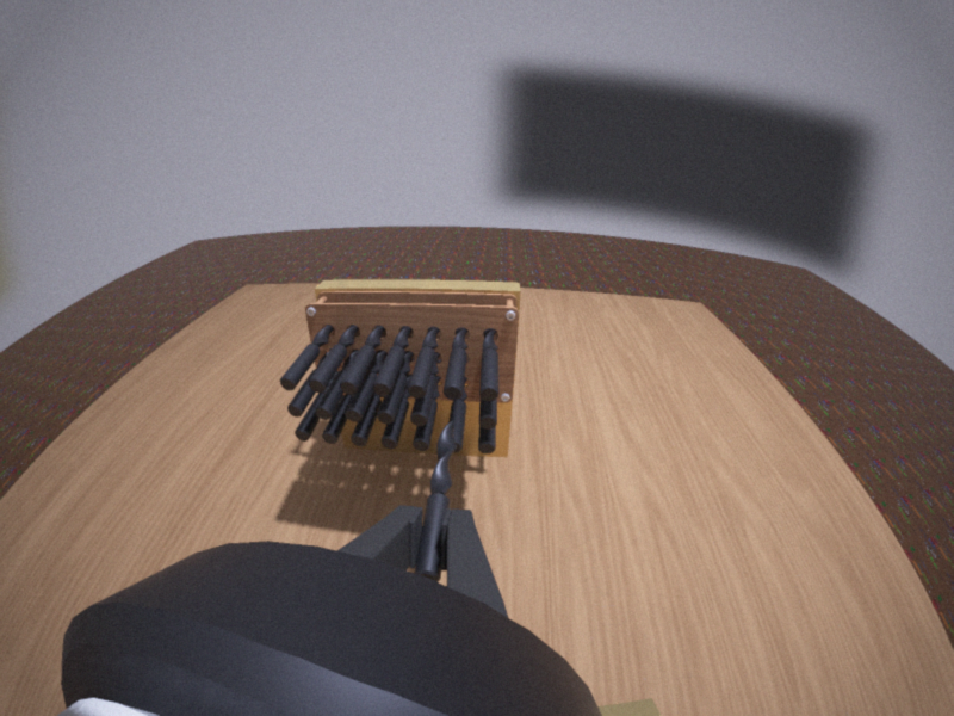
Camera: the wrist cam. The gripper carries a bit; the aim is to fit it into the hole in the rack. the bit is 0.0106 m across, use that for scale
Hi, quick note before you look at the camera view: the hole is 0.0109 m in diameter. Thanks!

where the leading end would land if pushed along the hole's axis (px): (459, 361)
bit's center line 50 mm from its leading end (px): (439, 495)
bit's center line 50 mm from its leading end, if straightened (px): (440, 495)
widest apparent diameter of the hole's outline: 15 px
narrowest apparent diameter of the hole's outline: 13 px
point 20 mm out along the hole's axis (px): (459, 373)
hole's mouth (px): (462, 359)
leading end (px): (449, 428)
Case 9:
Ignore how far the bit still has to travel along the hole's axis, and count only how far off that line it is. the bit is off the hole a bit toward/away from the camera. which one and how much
away, 2.5 mm
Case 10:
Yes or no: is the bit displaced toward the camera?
No
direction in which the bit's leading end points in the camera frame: [0.04, -0.50, 0.87]
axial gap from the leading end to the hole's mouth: 74.5 mm
